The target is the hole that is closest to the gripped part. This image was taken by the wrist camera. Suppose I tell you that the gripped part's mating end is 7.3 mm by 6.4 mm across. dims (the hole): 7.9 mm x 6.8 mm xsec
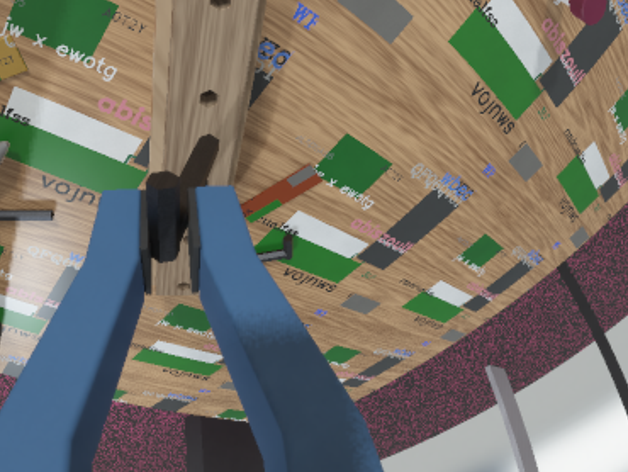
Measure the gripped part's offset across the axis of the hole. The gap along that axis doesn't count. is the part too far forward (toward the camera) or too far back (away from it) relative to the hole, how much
too far forward, 2.7 mm

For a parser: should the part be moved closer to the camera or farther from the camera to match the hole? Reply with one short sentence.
It should be moved farther from the camera.

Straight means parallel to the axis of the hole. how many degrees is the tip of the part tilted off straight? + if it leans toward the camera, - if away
-10°

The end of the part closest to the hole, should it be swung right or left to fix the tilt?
It should be swung left.

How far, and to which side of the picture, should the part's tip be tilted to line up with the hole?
16° to the left

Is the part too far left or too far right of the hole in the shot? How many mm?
Left, 2.6 mm

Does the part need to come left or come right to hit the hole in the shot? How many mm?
Right, 2.6 mm

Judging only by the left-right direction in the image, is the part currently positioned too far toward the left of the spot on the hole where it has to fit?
Yes
